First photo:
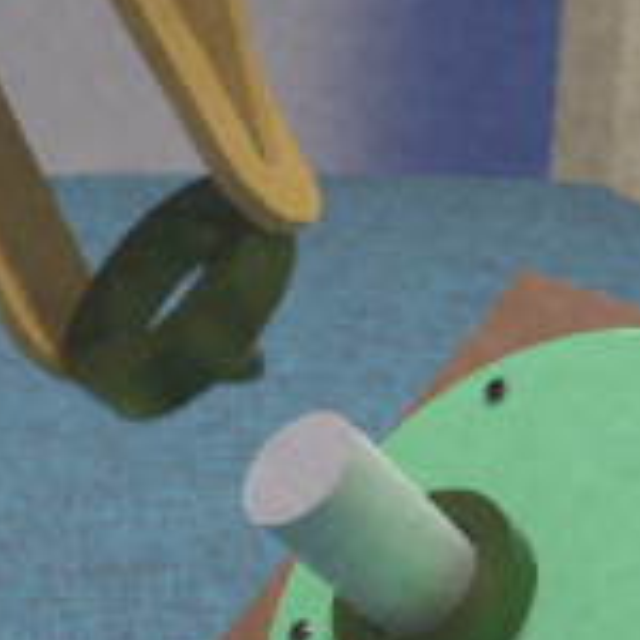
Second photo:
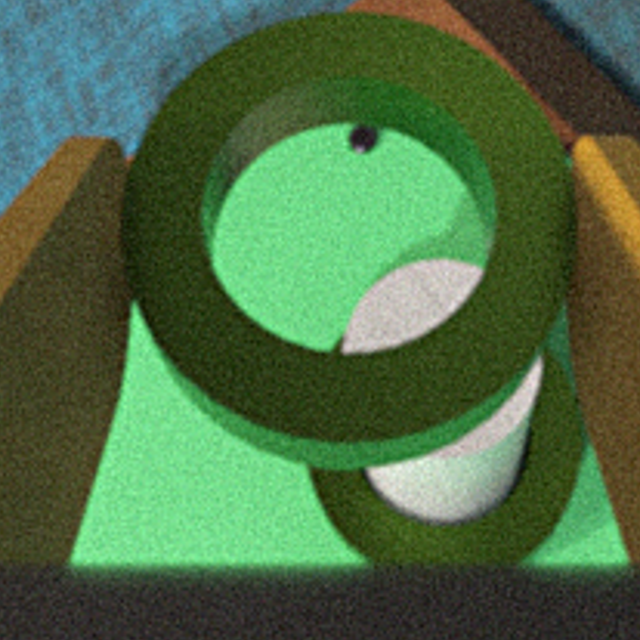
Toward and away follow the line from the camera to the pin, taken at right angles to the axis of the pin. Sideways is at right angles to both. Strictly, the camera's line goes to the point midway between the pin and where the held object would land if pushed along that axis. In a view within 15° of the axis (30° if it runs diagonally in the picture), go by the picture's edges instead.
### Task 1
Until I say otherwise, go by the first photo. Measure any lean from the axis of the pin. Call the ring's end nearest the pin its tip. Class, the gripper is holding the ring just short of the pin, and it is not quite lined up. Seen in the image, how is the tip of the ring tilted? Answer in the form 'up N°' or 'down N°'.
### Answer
up 3°
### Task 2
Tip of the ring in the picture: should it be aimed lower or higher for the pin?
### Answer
lower
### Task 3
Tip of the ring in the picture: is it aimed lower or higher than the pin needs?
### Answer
higher
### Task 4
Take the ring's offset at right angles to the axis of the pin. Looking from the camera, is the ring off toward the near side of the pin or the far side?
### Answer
Near side
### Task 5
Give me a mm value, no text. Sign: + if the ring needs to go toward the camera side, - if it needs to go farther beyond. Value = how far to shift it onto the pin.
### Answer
-3.4
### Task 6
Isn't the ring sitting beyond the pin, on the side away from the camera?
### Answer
No
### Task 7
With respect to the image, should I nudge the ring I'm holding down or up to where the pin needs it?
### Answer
down
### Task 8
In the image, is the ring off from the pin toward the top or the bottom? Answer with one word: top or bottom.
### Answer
top
